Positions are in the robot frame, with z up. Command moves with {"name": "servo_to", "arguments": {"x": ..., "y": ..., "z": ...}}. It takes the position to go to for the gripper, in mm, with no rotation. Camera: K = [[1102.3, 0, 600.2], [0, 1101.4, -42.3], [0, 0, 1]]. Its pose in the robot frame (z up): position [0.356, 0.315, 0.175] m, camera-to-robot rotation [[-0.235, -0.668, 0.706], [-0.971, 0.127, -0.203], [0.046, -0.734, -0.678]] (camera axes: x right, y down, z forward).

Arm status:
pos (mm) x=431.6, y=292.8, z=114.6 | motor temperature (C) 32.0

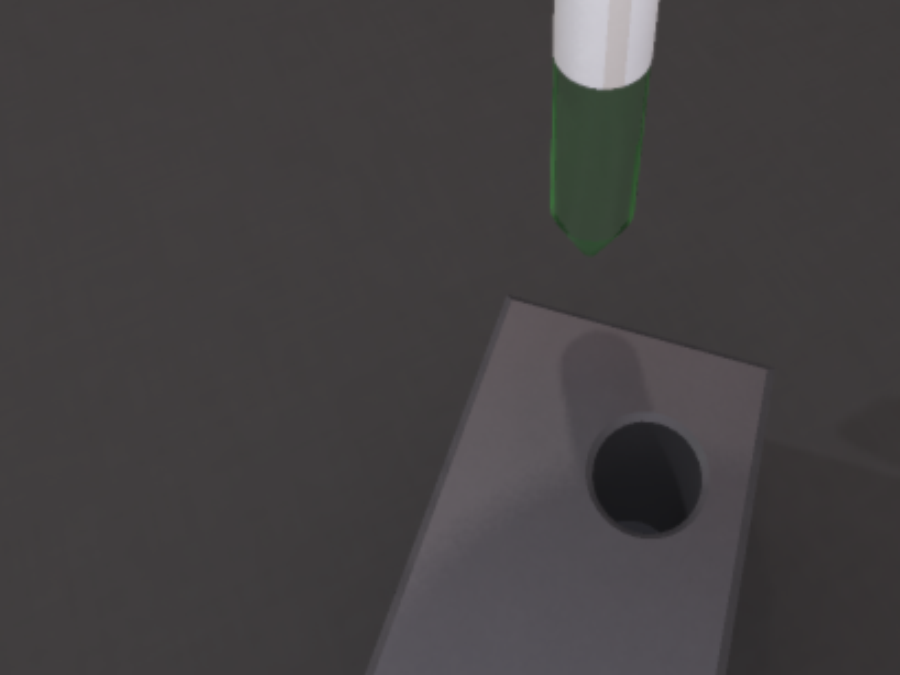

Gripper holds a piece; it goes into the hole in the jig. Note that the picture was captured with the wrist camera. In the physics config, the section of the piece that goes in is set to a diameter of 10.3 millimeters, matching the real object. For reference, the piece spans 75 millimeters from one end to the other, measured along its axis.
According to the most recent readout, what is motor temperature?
32.0 C

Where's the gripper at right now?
x=431.6, y=292.8, z=114.6
